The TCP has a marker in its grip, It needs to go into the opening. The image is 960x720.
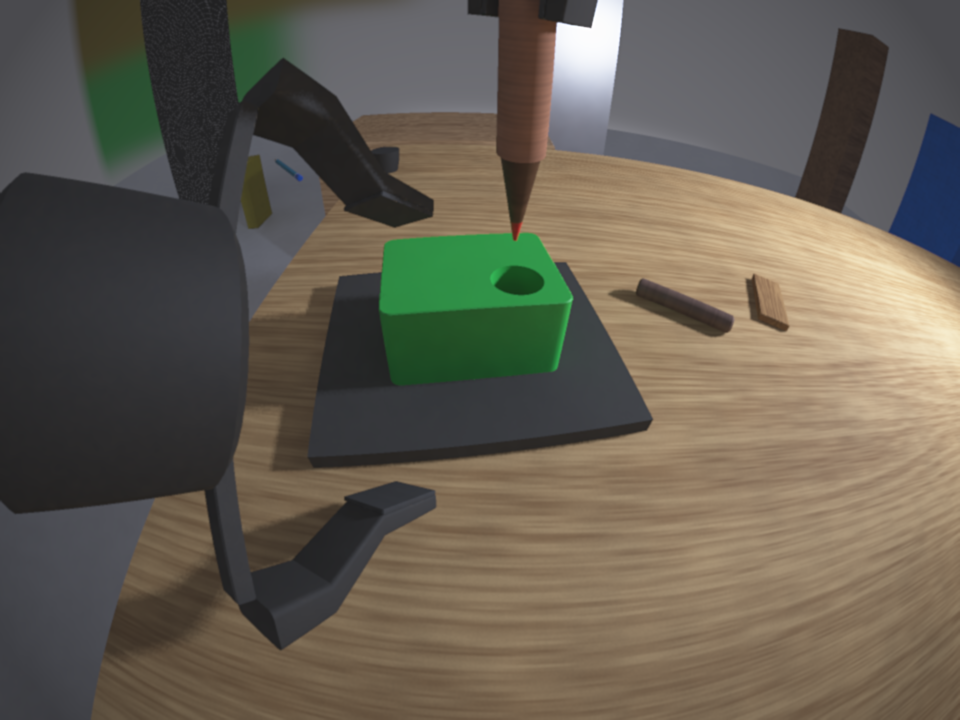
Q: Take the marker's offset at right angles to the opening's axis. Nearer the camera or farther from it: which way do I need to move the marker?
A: Farther from it.
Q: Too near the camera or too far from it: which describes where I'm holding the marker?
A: Too near the camera.
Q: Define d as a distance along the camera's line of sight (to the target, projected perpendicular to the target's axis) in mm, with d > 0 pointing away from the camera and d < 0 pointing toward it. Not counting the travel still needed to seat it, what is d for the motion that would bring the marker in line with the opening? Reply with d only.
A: 6.7
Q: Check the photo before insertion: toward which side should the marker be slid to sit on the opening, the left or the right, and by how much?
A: The right, 2.7 mm
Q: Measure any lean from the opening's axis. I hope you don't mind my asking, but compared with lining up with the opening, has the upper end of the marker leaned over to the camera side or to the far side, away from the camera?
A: Camera side
